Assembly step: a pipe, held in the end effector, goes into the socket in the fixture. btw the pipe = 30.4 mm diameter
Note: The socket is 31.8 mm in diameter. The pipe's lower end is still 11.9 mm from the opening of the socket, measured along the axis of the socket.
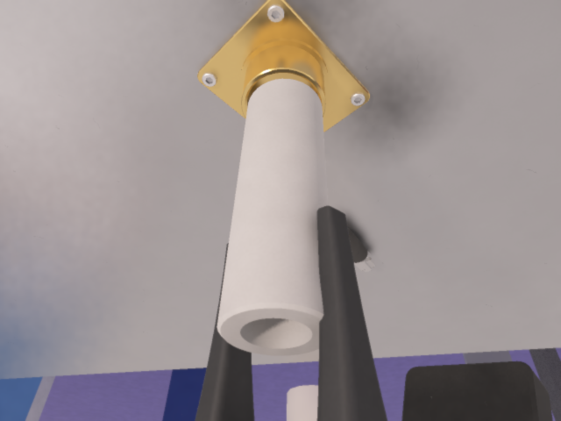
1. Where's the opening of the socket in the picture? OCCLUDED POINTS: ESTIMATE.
x=283, y=106
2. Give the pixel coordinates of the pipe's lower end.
x=284, y=112
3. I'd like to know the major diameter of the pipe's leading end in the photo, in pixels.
75
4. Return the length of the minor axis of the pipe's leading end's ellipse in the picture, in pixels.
62
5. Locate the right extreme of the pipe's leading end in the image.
x=322, y=113
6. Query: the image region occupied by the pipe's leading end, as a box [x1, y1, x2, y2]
[247, 78, 322, 141]
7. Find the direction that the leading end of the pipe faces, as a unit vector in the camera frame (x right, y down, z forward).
[0.03, -0.76, 0.65]
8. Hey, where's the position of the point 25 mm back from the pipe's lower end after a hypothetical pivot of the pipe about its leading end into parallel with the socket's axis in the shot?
x=283, y=153
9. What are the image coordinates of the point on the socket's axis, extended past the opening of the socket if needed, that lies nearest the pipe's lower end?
x=282, y=123
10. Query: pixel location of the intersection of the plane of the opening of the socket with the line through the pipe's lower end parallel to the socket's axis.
x=285, y=95
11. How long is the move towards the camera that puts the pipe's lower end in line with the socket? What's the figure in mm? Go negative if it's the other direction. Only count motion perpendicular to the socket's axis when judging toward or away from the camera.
-5.9
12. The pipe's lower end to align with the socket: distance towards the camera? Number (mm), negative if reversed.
-5.9
